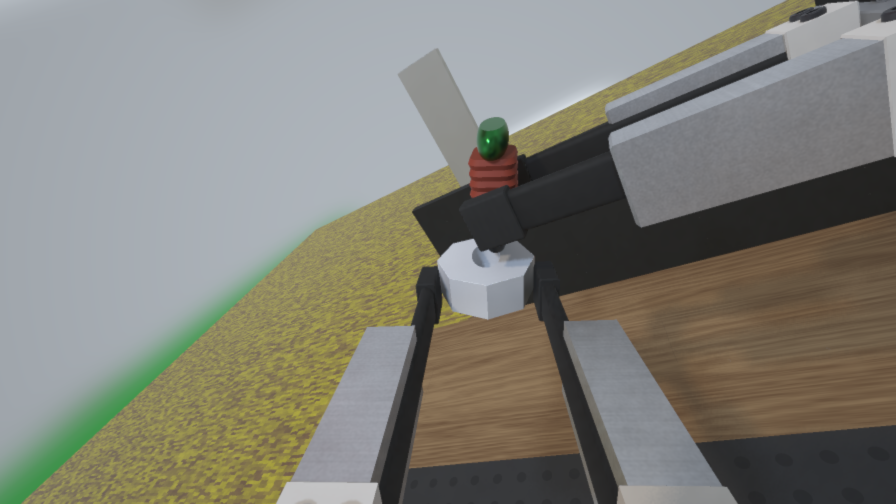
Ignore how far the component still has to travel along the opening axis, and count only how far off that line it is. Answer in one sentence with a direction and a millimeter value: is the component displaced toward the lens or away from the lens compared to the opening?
It is displaced 4 mm away from the lens.

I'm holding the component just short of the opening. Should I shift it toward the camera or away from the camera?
I should shift it toward the camera.

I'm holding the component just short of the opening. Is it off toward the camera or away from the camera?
It's off away from the camera.

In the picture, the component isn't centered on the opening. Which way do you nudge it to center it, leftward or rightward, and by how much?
Leftward, 5 mm

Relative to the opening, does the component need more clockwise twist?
No.

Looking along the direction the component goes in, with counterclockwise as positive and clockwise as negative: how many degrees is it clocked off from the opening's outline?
-7°

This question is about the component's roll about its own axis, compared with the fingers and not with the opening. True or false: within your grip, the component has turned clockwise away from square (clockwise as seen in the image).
False
